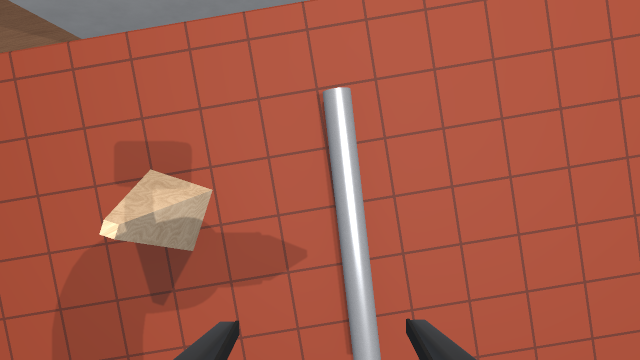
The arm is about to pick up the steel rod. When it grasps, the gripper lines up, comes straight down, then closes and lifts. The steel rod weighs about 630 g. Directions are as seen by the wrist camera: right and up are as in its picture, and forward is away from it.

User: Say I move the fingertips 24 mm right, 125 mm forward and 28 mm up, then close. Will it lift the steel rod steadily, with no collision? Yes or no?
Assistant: No

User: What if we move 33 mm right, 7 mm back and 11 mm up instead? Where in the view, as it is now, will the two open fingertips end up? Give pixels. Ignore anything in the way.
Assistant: (318, 307) and (493, 305)

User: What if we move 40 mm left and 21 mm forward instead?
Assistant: (166, 309) and (312, 307)

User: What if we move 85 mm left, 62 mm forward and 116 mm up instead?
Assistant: (119, 88) and (238, 87)

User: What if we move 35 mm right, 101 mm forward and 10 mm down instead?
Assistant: (322, 283) and (422, 282)
